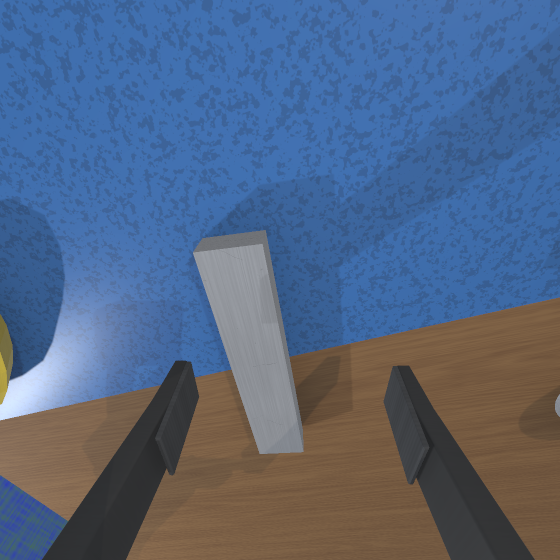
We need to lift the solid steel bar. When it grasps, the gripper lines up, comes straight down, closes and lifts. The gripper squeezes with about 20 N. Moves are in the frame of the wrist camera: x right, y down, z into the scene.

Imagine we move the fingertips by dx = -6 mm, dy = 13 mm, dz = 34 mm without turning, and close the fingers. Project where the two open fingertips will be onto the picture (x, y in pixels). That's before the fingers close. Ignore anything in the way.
(203, 381) and (352, 384)

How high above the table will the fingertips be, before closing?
9 mm

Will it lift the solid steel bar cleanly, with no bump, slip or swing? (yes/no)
yes

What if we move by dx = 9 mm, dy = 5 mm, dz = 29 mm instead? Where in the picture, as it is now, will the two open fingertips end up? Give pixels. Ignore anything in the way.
(228, 369) and (384, 373)

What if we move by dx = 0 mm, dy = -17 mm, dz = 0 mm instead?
(195, 338) and (387, 341)

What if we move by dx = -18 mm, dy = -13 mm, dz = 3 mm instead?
(155, 346) and (342, 350)

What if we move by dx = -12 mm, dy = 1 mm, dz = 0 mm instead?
(166, 382) and (357, 387)

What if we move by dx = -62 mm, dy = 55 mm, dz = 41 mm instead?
(105, 452) and (246, 457)

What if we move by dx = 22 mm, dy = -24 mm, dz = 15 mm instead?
(251, 316) and (422, 319)
